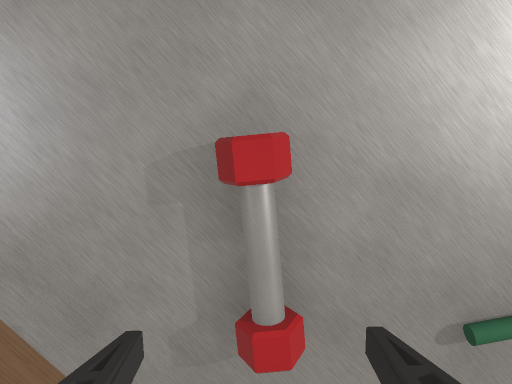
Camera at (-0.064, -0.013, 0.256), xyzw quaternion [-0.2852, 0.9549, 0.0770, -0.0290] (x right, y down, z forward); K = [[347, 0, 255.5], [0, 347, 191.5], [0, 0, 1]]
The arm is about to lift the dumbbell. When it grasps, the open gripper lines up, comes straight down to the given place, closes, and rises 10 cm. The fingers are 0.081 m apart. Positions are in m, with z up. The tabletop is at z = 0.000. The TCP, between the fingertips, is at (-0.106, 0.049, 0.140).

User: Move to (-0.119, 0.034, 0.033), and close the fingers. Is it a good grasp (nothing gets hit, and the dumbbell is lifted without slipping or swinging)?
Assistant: No

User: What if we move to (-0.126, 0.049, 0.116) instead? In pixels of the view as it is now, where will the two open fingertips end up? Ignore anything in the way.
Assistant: (199, 333) and (384, 330)

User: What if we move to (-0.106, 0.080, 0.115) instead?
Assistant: (124, 365) and (305, 361)

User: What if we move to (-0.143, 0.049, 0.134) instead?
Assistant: (229, 381) and (436, 377)

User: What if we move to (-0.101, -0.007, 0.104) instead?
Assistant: (221, 193) and (403, 190)

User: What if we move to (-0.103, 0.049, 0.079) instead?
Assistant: (173, 273) and (325, 271)
